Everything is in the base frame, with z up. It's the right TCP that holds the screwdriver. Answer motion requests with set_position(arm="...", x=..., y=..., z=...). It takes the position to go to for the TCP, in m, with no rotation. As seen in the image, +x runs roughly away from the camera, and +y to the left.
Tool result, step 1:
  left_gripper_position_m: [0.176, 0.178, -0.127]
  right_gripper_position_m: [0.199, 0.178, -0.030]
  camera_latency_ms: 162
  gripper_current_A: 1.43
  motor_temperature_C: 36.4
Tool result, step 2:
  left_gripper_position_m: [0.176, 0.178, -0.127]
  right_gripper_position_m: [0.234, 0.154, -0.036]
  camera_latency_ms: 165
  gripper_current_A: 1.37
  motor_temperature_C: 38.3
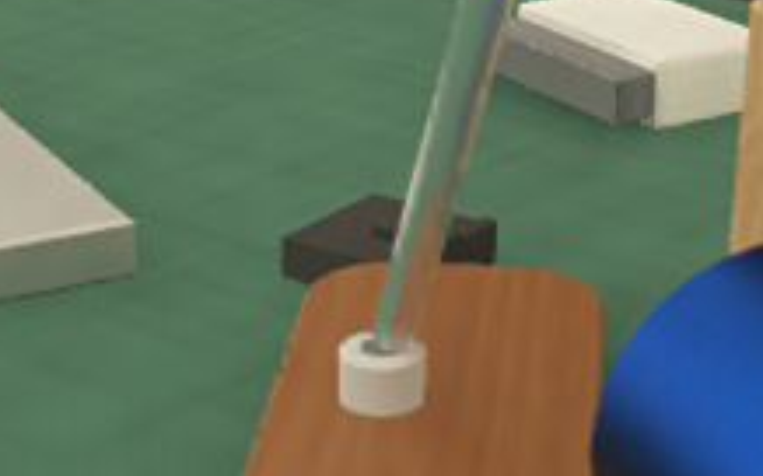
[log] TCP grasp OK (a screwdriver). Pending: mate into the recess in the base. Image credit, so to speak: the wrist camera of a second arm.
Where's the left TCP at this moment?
[0.176, 0.178, -0.127]

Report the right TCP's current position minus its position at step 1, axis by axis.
[0.035, -0.024, -0.006]

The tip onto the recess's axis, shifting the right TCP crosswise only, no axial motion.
set_position(arm="right", x=0.234, y=0.155, z=-0.036)
